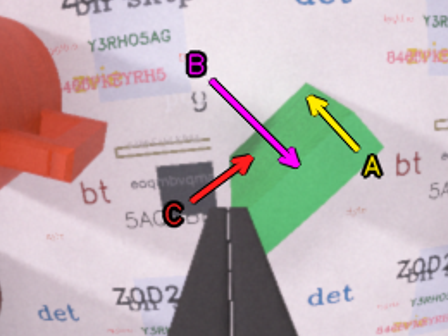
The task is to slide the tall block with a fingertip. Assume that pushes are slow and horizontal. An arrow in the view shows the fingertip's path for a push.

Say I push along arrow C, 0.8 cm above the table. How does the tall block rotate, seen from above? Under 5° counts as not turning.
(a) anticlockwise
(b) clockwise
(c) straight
c
